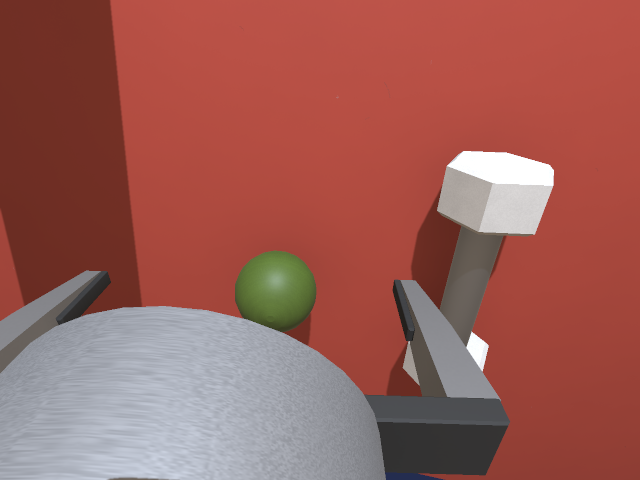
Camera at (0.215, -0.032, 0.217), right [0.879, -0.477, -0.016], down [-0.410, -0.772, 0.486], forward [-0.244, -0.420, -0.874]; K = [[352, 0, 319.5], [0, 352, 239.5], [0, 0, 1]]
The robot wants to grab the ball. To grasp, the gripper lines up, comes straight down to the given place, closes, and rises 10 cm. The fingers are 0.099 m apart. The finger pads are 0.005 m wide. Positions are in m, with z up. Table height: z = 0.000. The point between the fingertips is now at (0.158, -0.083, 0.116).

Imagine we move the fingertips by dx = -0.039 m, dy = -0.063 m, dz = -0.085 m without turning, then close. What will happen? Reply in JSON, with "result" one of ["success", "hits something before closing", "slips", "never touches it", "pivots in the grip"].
{"result": "success"}
